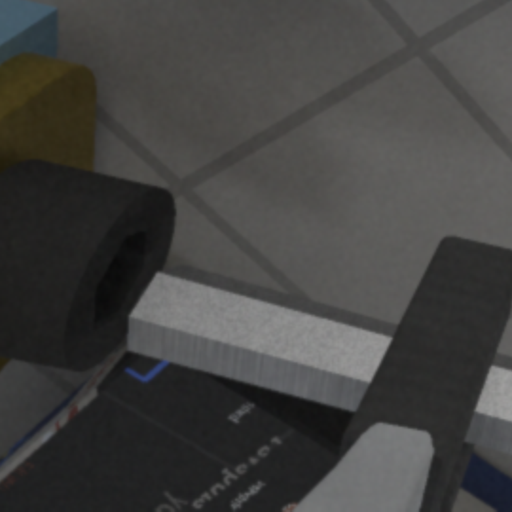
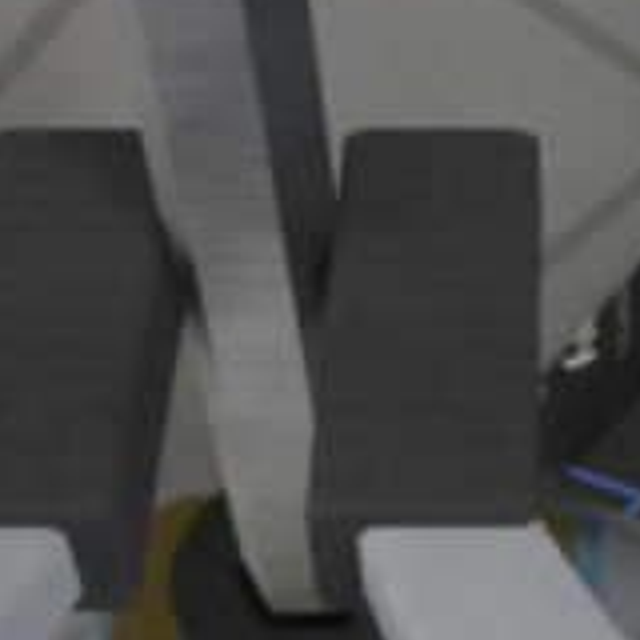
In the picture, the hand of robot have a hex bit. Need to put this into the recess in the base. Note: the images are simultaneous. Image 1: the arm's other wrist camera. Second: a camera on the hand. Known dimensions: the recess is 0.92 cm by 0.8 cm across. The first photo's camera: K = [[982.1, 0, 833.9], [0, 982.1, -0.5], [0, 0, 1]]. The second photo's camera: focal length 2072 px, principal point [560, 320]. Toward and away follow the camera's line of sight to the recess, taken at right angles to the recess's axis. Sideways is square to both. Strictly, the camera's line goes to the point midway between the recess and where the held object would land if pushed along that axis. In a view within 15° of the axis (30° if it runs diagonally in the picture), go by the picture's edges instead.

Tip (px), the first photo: [150, 304]
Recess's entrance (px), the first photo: [124, 277]
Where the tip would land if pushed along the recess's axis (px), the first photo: [111, 296]
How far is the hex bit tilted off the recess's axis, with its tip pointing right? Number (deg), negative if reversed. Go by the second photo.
1.1
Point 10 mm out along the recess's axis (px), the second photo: [295, 467]
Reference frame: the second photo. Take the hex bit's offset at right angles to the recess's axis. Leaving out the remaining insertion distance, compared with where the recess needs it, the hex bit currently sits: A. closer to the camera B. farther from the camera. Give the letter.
A
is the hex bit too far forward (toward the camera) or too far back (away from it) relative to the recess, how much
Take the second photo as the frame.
too far forward, 2 mm
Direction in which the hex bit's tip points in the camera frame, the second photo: [0.00, 0.61, 0.79]
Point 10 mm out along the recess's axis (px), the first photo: [234, 300]
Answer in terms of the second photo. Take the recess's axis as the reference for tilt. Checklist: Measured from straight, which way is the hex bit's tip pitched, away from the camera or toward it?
The tip is pitched 4.6° away from the camera.
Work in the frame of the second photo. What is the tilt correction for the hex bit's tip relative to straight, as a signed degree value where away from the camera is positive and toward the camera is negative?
-4.6°
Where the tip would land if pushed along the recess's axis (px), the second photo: [320, 594]
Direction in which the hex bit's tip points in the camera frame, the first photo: [-0.95, -0.31, -0.09]
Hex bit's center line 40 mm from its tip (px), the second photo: [226, 91]
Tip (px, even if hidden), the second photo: [315, 561]
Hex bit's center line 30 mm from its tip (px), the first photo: [462, 390]
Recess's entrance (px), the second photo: [310, 569]
